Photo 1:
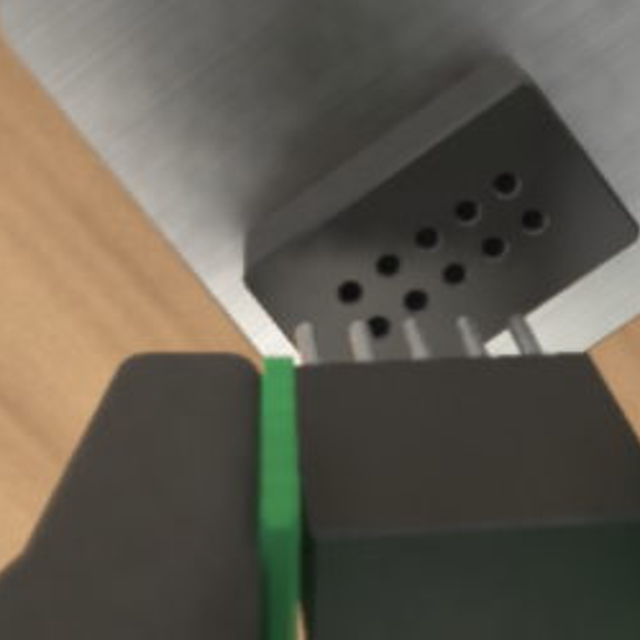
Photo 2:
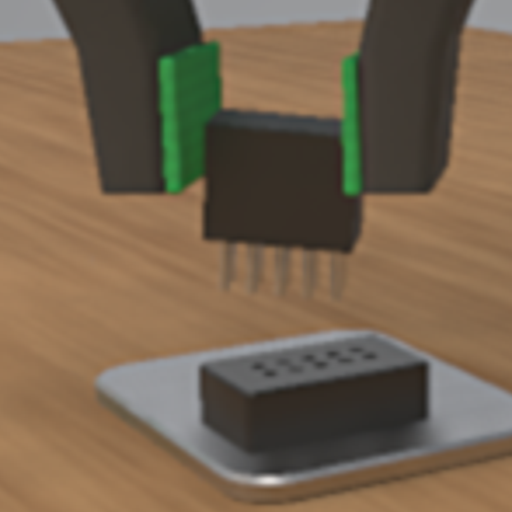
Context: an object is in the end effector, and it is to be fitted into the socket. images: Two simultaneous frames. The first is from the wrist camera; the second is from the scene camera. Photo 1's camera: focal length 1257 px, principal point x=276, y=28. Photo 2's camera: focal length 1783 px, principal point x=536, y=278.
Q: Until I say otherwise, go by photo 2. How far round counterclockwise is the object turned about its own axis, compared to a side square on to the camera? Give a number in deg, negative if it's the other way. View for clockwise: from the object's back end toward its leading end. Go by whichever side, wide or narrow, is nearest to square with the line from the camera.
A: -10

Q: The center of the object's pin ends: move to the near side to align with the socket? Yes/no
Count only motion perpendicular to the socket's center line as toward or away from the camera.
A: no

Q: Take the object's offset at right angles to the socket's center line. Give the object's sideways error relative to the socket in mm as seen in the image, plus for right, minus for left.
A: -3.8 mm

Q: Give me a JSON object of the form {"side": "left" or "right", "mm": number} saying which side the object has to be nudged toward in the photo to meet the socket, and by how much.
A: {"side": "right", "mm": 3.8}

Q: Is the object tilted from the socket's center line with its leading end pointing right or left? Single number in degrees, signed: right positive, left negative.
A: -3

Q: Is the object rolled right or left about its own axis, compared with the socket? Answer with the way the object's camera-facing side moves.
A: left

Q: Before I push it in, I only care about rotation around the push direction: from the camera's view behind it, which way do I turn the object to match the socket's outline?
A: Counterclockwise

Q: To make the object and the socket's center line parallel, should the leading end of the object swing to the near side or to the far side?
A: near side
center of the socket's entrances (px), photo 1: x=441, y=257
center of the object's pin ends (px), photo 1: x=410, y=351
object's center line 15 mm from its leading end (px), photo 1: x=463, y=500
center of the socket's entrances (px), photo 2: x=314, y=361
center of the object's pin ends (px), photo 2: x=282, y=289
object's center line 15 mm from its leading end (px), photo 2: x=285, y=175
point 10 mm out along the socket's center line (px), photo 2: x=312, y=285
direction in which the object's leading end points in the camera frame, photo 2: [-0.08, 0.94, 0.34]
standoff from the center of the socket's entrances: 10.0 mm
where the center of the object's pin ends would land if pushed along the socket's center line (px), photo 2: x=284, y=366
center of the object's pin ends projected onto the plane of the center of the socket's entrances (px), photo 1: x=394, y=289

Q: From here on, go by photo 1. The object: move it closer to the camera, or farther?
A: Closer

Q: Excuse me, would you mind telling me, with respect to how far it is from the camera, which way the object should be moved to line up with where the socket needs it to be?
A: Nearer the camera

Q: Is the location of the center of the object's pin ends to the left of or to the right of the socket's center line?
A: left

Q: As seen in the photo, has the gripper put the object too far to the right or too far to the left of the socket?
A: It has put it too far to the left.
